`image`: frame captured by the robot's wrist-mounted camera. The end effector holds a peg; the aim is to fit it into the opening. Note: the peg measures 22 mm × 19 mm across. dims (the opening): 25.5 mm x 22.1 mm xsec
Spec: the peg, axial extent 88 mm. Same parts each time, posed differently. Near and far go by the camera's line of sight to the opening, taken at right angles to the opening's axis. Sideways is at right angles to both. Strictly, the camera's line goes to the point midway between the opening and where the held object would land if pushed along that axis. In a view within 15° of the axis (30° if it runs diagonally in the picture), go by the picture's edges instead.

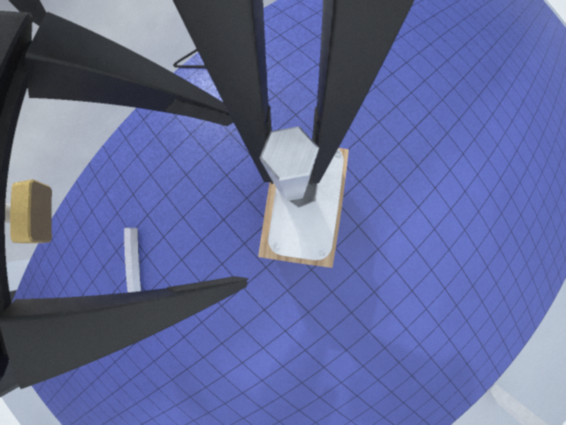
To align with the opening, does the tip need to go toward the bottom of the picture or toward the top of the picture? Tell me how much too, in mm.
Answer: down, 1.6 mm
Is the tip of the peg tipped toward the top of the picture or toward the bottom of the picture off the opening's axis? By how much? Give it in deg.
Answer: 0 degrees
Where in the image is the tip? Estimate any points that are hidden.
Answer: [292, 186]
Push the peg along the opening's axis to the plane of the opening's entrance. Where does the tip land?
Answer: [292, 186]

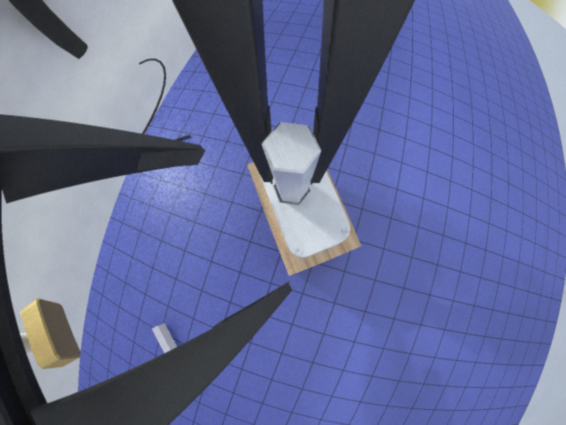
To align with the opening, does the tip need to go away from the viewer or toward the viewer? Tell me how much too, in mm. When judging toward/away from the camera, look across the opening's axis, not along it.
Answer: away, 0.9 mm
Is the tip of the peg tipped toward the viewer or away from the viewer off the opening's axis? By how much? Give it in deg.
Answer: away, 8 degrees
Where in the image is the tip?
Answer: [292, 188]
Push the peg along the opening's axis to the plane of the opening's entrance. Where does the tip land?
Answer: [292, 189]

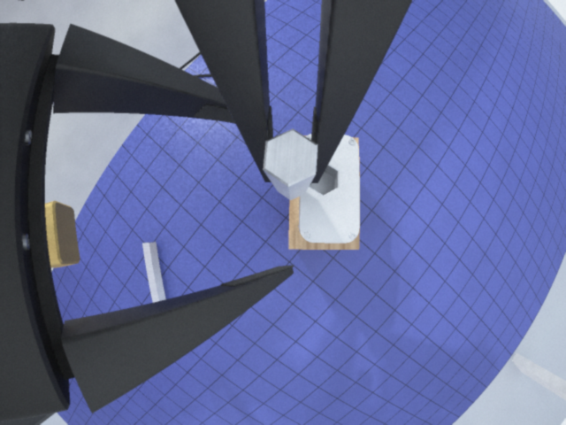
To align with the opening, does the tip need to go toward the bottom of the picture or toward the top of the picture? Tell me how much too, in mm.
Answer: up, 6.8 mm
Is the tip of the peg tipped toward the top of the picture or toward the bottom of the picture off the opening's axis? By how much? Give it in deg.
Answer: up, 2 degrees
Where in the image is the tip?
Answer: [292, 184]
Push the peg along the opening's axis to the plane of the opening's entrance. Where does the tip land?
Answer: [291, 187]

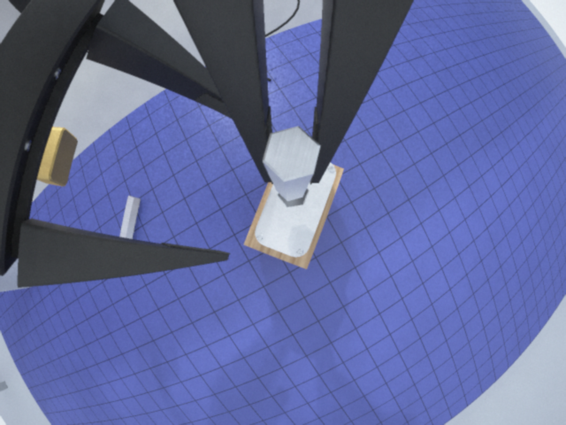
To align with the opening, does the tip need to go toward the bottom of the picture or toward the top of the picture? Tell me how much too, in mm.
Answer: up, 0.3 mm
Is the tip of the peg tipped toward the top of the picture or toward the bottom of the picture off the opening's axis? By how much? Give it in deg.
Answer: up, 3 degrees
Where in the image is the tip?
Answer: [291, 186]
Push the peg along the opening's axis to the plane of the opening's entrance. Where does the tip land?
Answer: [290, 192]

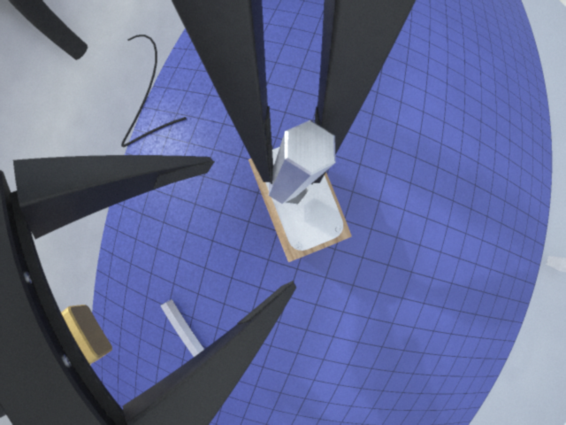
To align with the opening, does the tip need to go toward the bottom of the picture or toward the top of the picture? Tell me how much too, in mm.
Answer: up, 2.6 mm
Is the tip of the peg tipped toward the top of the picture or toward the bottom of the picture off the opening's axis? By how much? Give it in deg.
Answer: down, 3 degrees
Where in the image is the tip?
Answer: [282, 188]
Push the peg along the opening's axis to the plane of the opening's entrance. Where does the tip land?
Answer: [283, 192]

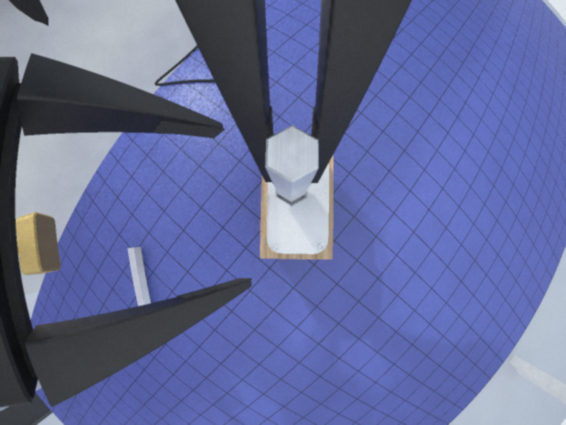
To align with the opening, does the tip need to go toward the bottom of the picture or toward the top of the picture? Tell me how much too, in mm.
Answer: 0.0 mm
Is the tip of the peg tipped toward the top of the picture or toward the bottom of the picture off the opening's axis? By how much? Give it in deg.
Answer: 0 degrees
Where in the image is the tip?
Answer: [291, 186]
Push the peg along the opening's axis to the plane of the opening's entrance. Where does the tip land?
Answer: [291, 188]

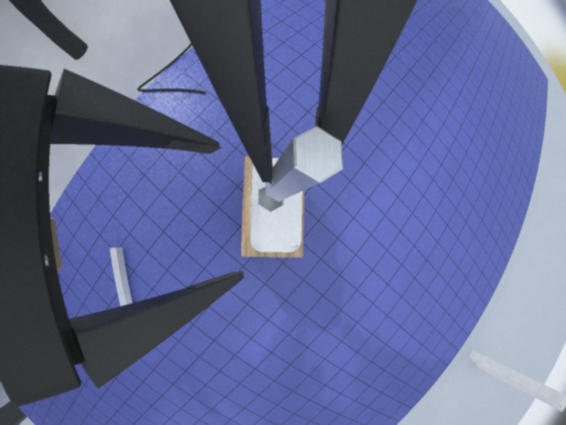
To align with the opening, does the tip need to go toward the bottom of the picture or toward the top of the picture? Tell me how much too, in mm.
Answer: down, 2.9 mm
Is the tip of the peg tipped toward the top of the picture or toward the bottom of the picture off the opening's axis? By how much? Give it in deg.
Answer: 0 degrees
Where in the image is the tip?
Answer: [278, 186]
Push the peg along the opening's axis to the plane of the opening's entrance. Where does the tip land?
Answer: [271, 194]

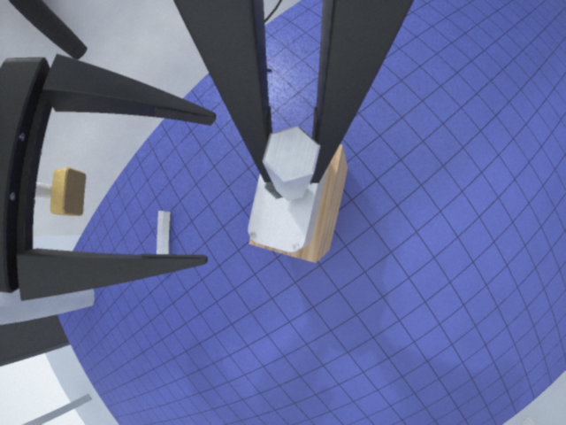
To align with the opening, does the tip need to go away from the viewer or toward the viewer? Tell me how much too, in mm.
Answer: away, 11.4 mm
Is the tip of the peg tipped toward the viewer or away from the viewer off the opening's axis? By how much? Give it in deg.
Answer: away, 14 degrees
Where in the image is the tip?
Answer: [291, 186]
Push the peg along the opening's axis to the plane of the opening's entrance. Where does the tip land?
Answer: [294, 187]
